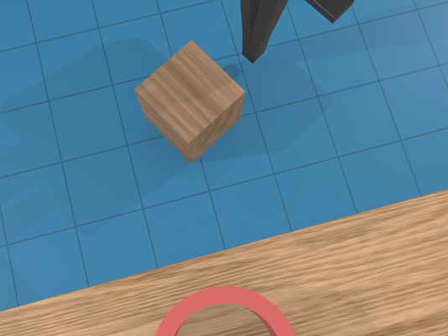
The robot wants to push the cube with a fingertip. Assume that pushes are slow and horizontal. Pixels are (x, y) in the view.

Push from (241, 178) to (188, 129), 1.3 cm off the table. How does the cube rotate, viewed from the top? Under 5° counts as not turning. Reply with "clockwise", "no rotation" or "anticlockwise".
clockwise
